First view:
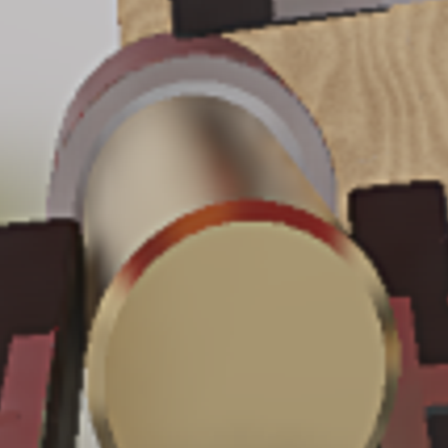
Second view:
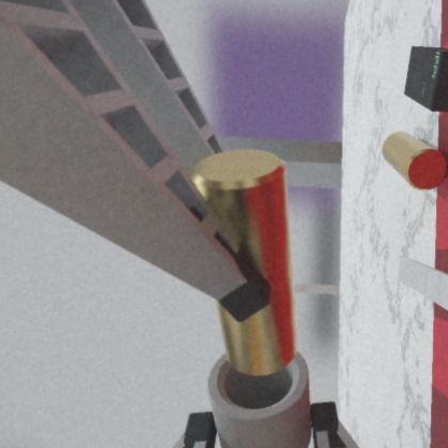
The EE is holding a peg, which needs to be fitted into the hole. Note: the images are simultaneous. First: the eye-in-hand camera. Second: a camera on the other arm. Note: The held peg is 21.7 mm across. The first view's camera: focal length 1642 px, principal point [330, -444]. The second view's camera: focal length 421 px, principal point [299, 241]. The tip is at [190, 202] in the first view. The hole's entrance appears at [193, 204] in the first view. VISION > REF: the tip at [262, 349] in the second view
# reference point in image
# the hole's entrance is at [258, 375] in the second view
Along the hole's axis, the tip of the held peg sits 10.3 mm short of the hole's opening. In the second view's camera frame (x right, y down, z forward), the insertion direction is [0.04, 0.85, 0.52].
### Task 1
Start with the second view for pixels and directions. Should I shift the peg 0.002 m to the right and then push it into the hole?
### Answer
Not yet. That move goes the wrong way. Move the peg 0.002 m to the left. Then slide it straight in.
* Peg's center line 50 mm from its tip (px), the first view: [233, 333]
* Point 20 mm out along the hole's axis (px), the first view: [204, 244]
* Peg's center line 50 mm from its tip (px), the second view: [242, 201]
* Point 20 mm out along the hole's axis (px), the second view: [251, 327]
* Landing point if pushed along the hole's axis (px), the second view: [265, 373]
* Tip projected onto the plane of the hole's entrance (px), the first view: [185, 184]
